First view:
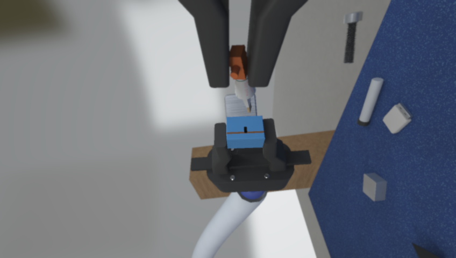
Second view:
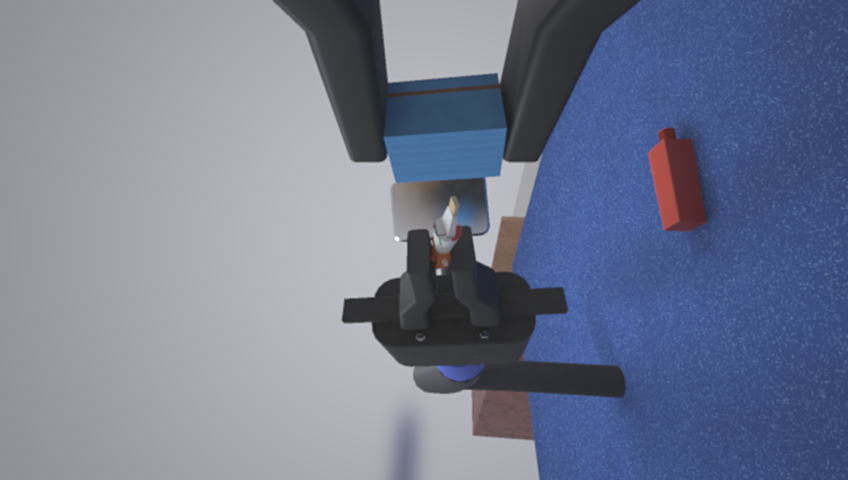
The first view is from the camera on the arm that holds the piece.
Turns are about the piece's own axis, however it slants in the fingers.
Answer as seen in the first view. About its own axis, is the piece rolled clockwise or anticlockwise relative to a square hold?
Clockwise

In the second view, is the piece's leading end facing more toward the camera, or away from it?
Toward

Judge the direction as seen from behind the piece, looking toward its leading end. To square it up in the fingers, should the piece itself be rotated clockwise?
No

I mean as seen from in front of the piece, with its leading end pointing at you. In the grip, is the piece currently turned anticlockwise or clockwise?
Anticlockwise

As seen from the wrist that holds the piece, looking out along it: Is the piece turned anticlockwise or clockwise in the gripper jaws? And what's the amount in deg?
Clockwise, 15 degrees
